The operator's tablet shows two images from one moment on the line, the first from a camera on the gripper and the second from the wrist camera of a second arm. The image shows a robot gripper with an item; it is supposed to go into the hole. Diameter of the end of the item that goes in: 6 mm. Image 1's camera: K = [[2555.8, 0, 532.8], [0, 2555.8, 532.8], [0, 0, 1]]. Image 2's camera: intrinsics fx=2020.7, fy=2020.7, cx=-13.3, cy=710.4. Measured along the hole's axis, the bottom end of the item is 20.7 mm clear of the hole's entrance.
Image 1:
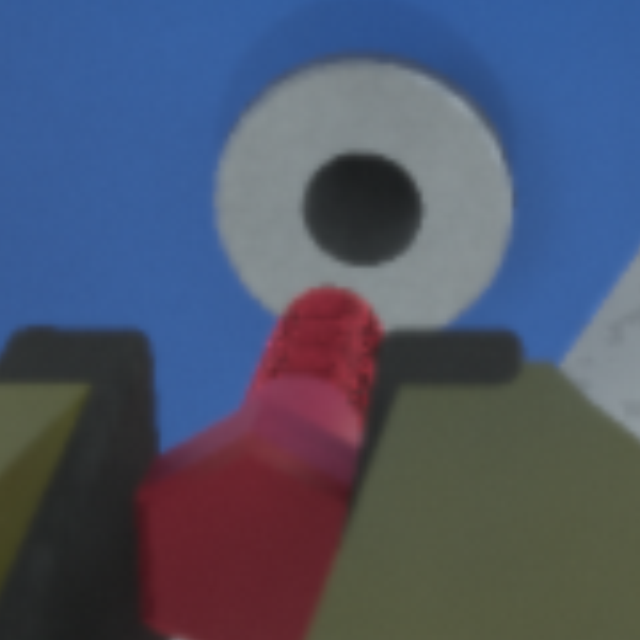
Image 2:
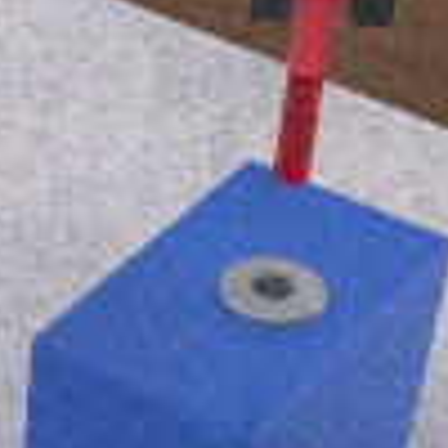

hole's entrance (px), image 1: [362, 209]
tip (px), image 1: [330, 338]
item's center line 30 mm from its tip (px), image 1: [270, 514]
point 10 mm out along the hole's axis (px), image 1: [349, 265]
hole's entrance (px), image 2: [273, 286]
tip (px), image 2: [290, 179]
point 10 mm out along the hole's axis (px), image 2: [281, 235]
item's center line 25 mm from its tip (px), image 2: [313, 25]
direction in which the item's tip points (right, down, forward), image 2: [-0.05, 0.77, 0.63]
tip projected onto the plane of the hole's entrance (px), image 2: [272, 287]
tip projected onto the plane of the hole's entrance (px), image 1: [360, 214]

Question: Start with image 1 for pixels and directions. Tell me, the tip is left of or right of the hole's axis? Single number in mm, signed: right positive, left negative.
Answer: -0.1

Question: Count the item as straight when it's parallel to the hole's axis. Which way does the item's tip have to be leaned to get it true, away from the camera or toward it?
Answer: Toward

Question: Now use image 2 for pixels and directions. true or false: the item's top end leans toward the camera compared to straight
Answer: false

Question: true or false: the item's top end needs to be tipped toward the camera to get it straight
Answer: true
